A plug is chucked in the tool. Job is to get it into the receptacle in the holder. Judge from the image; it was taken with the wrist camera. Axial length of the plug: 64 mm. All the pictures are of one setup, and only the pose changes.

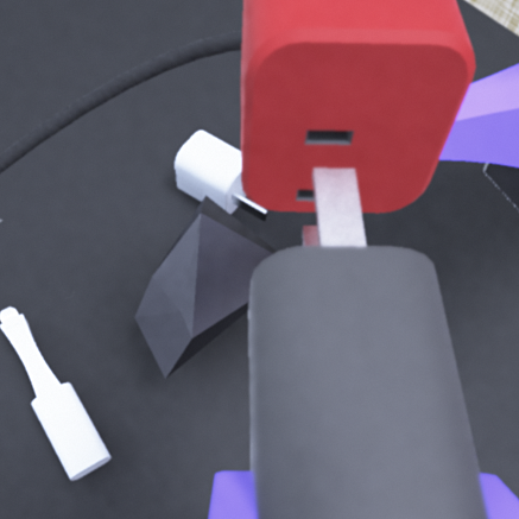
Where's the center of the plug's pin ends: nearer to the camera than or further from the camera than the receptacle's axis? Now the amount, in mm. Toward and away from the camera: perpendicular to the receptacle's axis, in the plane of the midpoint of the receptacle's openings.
0 mm

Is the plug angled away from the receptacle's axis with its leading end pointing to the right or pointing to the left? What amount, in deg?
0 degrees

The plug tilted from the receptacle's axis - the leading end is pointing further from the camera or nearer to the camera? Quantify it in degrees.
0 degrees

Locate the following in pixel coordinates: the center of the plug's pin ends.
[326, 200]

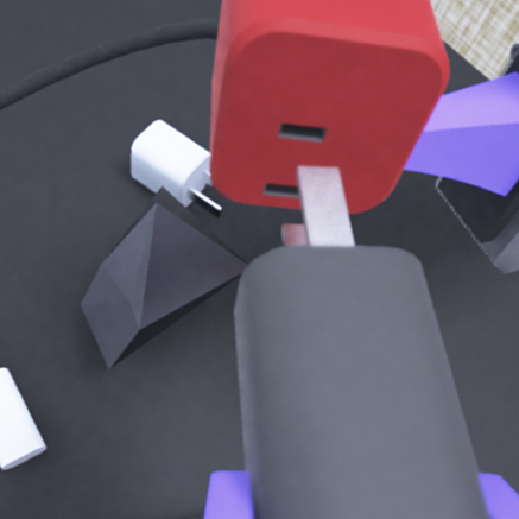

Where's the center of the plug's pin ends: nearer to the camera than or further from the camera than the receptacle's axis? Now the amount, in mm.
1 mm further

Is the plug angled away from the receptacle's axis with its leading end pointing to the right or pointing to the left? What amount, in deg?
3 degrees left

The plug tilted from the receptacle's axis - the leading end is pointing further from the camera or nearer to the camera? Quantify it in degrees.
1 degree nearer

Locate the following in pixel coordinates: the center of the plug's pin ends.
[307, 199]

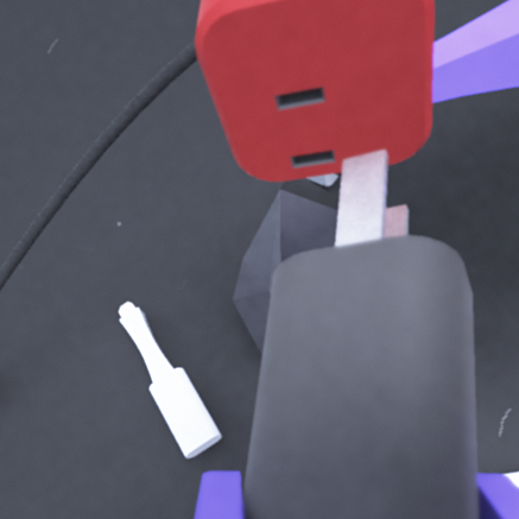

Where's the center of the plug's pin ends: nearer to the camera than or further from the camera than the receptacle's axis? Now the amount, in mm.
2 mm further

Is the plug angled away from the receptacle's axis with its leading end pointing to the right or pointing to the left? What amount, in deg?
5 degrees right

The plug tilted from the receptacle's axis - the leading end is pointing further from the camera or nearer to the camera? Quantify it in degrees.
2 degrees nearer

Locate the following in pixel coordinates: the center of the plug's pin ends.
[377, 184]

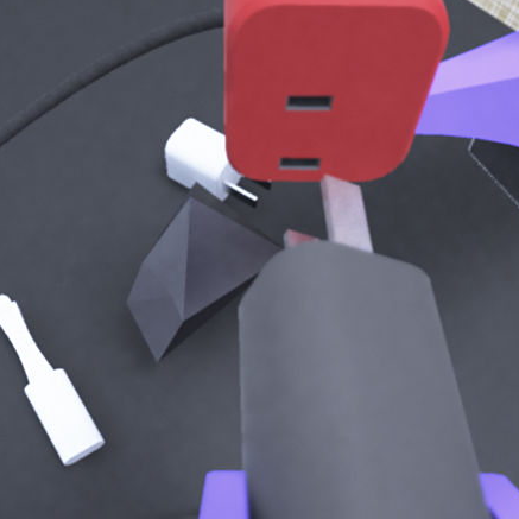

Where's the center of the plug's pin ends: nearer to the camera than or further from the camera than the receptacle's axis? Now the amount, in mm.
4 mm further

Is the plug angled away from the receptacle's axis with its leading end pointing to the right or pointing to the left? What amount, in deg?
1 degree left

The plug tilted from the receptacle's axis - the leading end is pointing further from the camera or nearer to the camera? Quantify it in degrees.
3 degrees further

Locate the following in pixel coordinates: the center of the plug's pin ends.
[319, 210]
